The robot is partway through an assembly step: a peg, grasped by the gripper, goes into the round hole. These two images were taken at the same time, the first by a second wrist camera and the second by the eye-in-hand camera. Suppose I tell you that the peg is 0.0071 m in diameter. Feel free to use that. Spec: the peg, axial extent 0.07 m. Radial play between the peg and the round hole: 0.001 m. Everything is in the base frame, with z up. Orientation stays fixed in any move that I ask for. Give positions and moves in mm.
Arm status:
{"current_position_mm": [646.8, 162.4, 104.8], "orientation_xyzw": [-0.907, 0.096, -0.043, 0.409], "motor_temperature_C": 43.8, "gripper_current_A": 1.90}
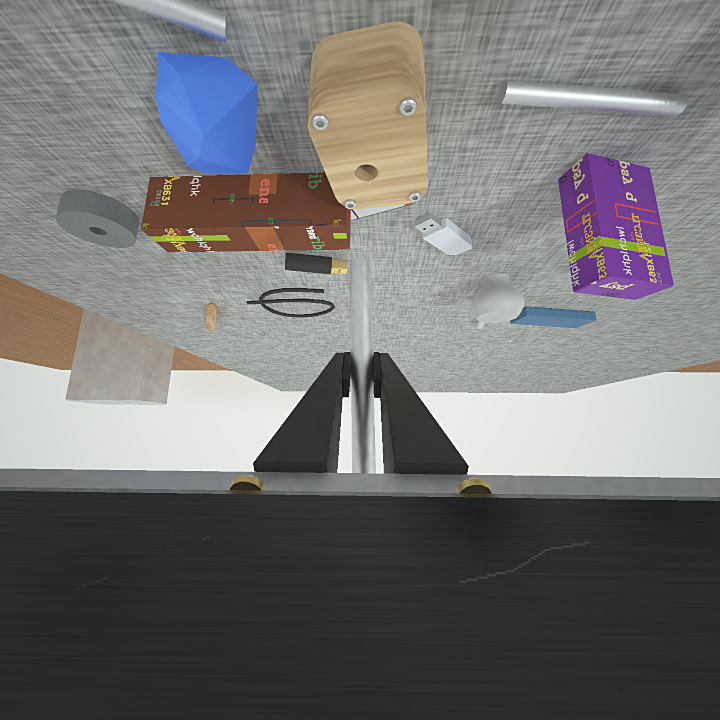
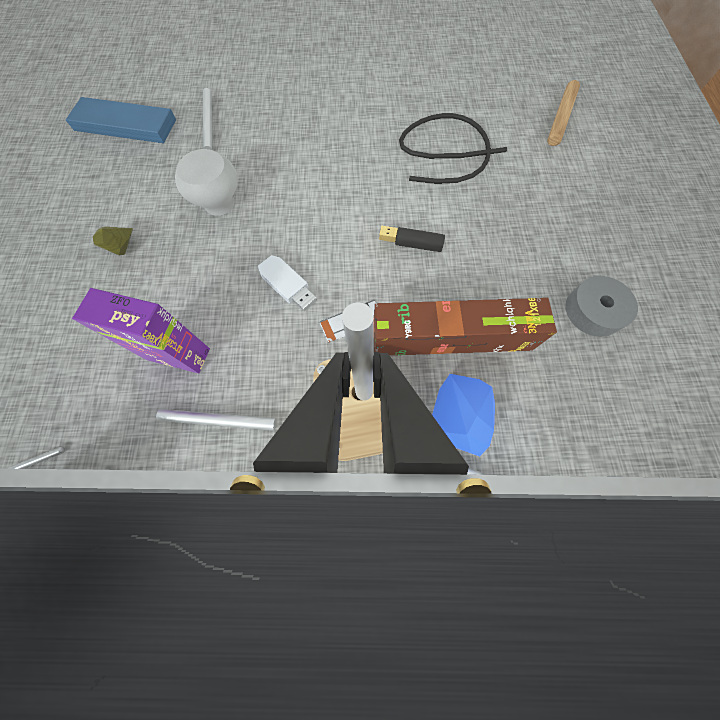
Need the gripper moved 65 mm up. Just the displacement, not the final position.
[0.0, 0.0, 65.0]
